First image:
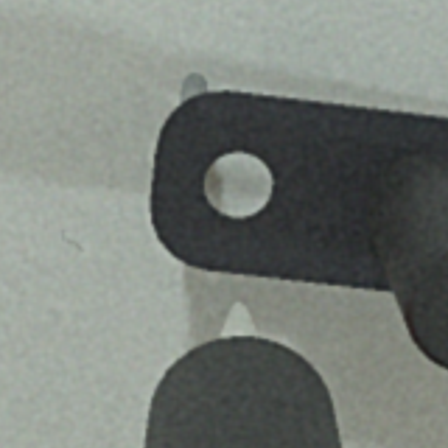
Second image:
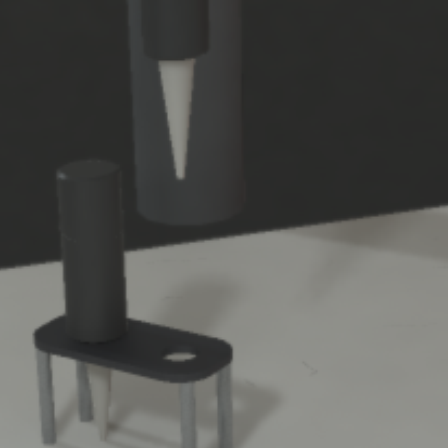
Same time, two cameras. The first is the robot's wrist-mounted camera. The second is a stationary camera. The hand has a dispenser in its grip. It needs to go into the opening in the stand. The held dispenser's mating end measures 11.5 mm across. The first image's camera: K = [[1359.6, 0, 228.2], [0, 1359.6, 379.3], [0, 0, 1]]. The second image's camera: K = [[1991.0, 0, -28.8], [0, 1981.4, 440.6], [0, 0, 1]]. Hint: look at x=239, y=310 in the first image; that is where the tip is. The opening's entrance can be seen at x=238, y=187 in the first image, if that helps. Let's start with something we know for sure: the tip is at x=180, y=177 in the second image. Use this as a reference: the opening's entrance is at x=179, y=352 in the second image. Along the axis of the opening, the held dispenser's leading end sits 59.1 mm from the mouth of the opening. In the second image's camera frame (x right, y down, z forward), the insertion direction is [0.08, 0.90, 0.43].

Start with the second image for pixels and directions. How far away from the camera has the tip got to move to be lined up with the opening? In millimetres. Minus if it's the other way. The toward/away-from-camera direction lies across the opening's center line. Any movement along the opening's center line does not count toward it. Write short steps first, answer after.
The second image: tip at x=180, y=177, opening at x=179, y=352
The first image: tip at x=239, y=310, opening at x=238, y=187
Let g be the gap along the axis, d the offset away from the second image's camera, and s the offset to the right in the second image
s ≈ 2.3 mm
In the second image it looks 55.6 mm out along the axis: 0.92 g + 0.4 d = 55.6
In the first image it looks 17.0 mm out along the axis: 0.22 g + 0.88 d + 0.43 s = 17.0
Solving: g = 58.9 mm, d = 3.5 mm
Answer: -3.5
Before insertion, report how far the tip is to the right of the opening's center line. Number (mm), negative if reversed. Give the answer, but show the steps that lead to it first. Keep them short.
Tip at x=180, y=177, opening at x=179, y=352
Gap along the axis ≈ 59.1 mm
Pushed straight in, it lands at x=186, y=347
Its miss has a component of 7.0 px to the right
Scale that way ≈ 3.06 px/mm
Offset = 7.0 / 3.06 = 2.3 mm
Answer: 2.3
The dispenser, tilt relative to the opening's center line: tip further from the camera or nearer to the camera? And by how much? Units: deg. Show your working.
If it were straight, the dispenser would be seen about 71° from end-on
It's seen about 71° from end-on
Its back end leans 71 - 71 = 0°
Answer: 0°
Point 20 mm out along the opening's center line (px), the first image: x=239, y=213
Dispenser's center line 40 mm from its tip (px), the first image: x=241, y=419
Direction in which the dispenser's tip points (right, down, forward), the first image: [0.00, -0.35, 0.94]
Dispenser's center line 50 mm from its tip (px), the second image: x=175, y=21
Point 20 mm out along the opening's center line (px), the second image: x=177, y=296
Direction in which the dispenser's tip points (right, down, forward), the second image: [0.08, 0.90, 0.43]
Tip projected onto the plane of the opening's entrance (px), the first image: x=236, y=210
